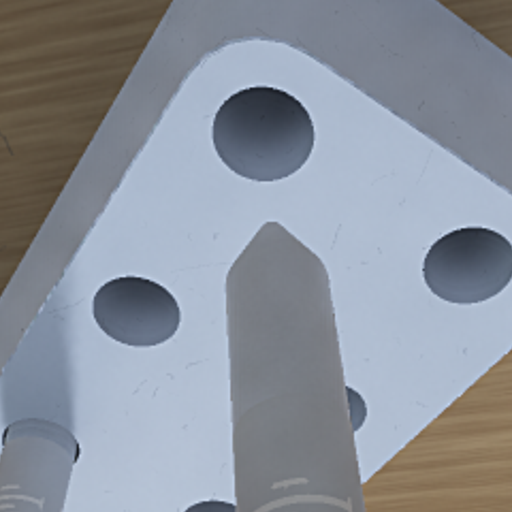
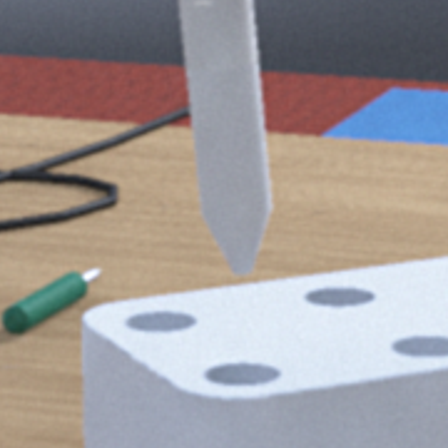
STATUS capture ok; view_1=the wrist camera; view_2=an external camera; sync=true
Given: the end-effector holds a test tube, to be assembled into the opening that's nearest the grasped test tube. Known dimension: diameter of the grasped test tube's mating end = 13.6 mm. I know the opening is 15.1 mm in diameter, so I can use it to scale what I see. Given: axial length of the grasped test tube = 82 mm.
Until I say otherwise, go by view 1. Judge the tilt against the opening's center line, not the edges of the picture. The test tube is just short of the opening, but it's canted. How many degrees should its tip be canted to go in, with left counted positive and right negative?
-6°
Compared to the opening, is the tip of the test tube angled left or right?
Left.
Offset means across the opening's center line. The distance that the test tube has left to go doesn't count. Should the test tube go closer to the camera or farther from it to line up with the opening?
Closer
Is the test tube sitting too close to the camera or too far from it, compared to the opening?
Too far
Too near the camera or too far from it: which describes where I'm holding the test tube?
Too far from it.
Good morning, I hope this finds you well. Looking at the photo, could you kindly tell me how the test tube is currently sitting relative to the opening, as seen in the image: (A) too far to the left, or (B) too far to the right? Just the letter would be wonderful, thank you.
B
